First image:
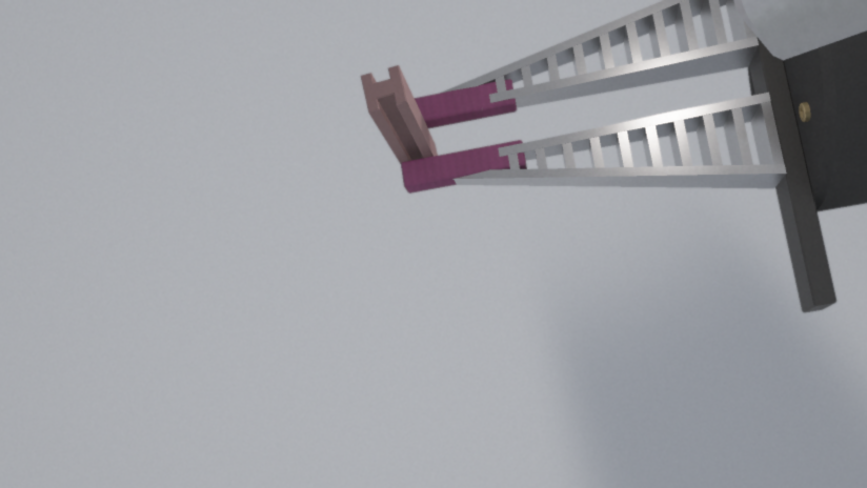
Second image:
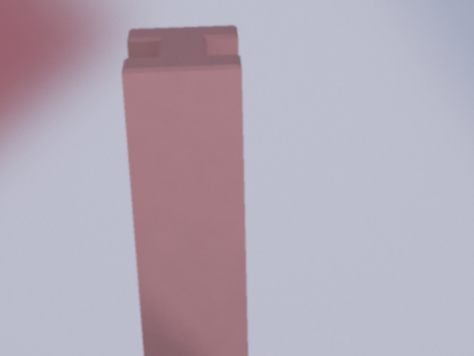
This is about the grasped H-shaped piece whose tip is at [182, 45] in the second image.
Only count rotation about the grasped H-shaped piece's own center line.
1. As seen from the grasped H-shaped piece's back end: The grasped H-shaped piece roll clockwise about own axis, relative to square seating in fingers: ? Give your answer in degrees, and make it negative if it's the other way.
+4
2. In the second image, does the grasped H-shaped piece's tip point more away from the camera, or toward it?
Toward
